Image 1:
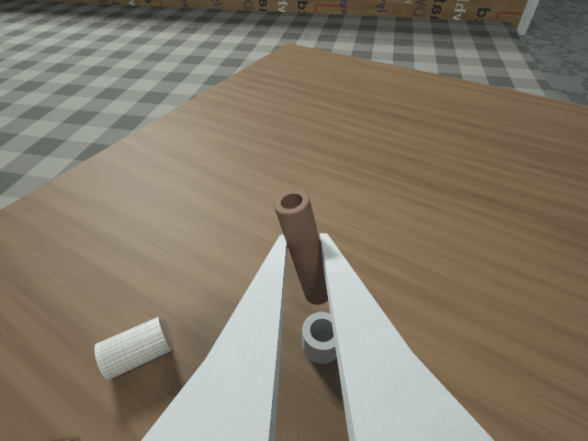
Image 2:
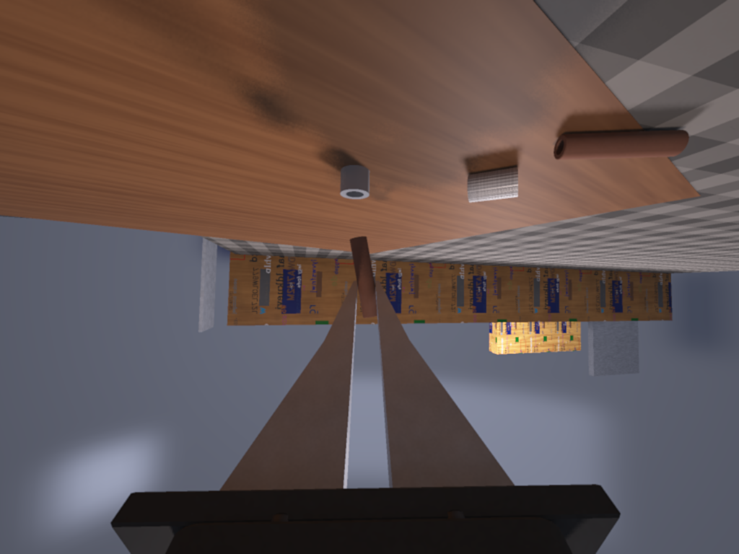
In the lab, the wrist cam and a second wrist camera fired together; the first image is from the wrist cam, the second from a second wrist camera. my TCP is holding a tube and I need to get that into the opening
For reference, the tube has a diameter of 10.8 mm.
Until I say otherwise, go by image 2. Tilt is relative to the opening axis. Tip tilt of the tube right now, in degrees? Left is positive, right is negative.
+11°
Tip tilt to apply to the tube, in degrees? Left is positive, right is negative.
-11°
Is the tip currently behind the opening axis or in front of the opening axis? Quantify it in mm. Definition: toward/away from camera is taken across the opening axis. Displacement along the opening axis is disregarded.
2 mm behind
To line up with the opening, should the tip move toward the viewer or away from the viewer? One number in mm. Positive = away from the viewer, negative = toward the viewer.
-2
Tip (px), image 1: (318,292)
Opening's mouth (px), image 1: (322,330)
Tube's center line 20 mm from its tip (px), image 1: (309,261)
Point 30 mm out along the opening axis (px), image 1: (325,292)
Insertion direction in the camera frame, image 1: [0.02, 0.70, 0.71]
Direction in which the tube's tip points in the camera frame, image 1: [0.21, 0.69, 0.69]
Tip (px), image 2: (358,238)
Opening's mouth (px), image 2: (354,194)
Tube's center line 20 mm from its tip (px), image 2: (363,269)
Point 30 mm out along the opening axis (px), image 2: (353,242)
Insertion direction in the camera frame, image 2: [0.02, -1.00, 0.04]
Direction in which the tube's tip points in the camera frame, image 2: [-0.17, -0.98, 0.03]
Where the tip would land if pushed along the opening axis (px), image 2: (359,195)
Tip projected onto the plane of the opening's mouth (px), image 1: (316,326)
